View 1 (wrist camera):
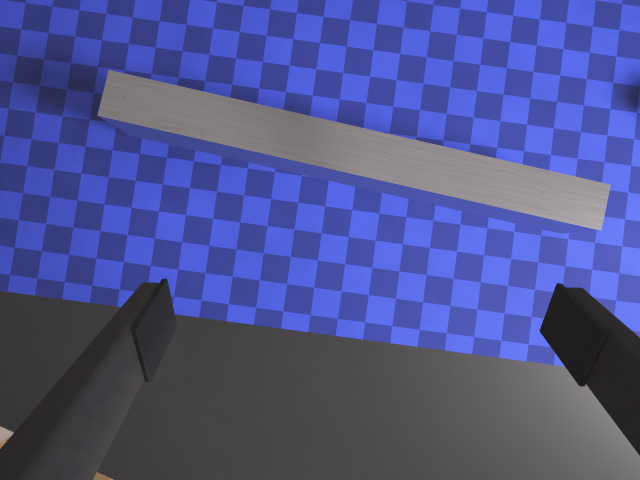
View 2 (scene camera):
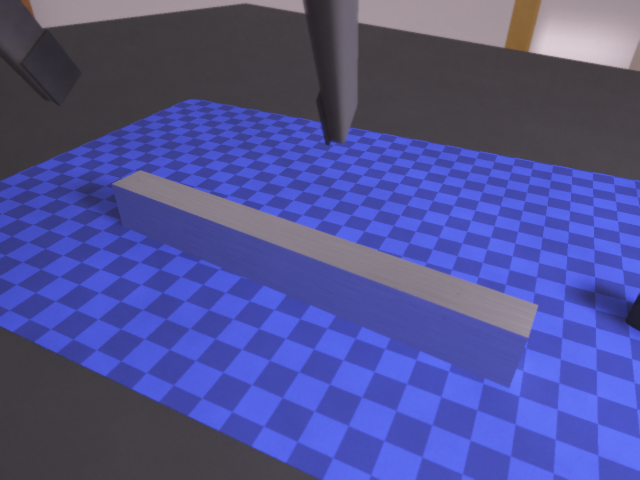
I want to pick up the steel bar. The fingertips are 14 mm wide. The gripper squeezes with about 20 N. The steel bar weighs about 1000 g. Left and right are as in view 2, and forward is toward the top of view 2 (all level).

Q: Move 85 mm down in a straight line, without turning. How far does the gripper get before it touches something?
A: All the way
